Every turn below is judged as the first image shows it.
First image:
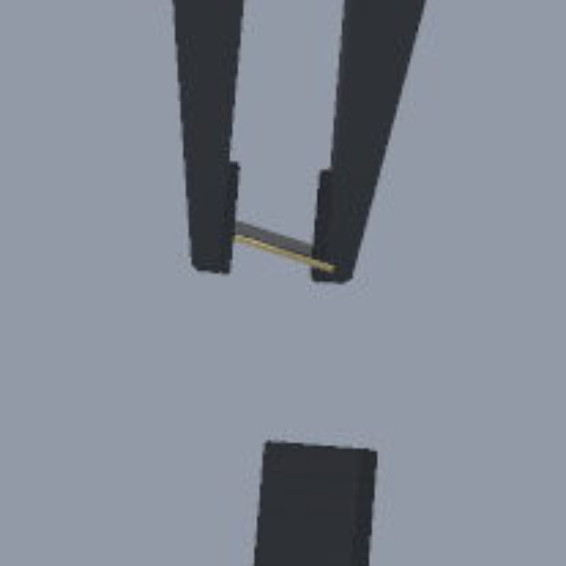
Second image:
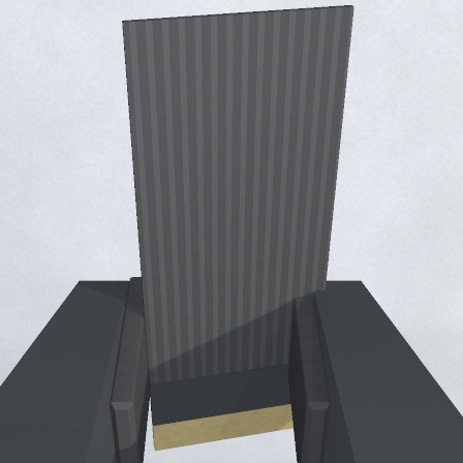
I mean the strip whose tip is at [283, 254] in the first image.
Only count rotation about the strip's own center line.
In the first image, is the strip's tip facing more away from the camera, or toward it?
toward

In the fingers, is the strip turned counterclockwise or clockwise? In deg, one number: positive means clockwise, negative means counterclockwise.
13
